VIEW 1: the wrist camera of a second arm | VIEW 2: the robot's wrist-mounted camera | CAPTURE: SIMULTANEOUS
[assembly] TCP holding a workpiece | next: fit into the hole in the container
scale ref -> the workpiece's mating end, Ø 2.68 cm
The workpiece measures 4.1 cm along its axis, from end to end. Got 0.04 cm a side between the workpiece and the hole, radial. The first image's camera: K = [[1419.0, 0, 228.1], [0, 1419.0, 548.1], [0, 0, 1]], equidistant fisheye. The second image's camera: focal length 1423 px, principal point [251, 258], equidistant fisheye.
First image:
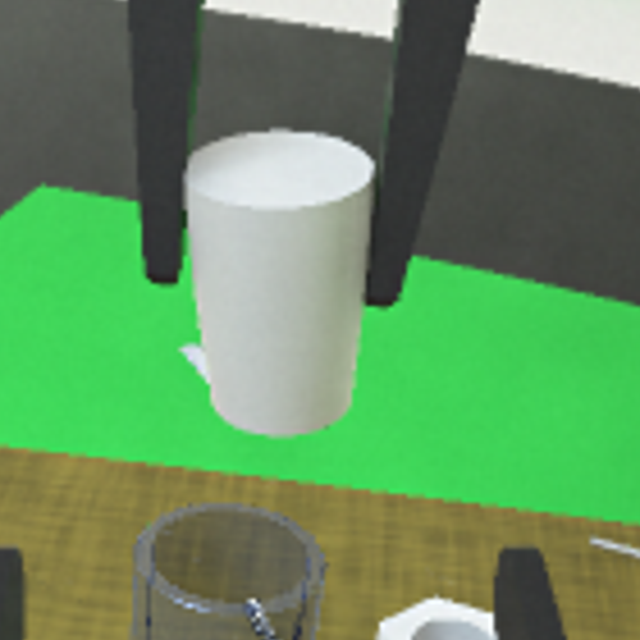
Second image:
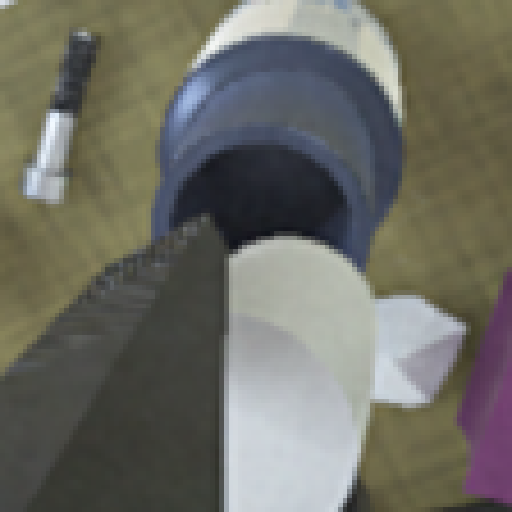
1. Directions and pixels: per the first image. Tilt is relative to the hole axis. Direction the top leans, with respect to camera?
Toward the camera.
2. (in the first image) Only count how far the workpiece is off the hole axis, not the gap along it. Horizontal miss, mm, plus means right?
6 mm
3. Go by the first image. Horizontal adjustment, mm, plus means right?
-6 mm
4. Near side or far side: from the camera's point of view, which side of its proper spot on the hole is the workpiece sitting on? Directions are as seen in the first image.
Far side
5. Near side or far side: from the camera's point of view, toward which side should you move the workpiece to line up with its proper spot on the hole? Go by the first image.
Near side
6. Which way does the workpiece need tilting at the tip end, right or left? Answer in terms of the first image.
Left
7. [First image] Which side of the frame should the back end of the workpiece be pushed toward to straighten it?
Right
